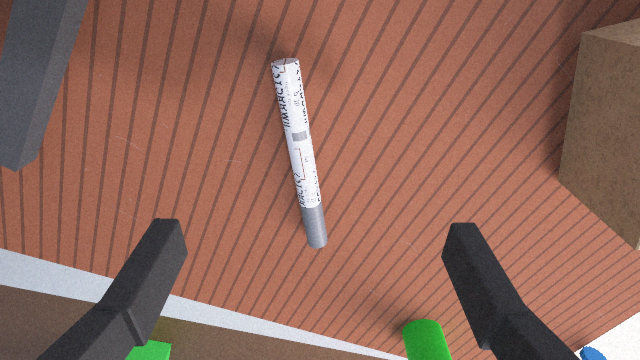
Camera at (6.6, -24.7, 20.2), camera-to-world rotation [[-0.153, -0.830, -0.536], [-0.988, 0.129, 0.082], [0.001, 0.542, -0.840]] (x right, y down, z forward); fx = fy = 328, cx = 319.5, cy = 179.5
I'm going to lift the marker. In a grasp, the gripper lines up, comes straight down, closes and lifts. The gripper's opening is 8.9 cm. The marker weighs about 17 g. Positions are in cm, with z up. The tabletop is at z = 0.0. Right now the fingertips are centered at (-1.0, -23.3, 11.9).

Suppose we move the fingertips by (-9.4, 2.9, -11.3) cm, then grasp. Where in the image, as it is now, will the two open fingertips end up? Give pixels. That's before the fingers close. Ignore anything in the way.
(243, 229) and (355, 231)

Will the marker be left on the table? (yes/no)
no
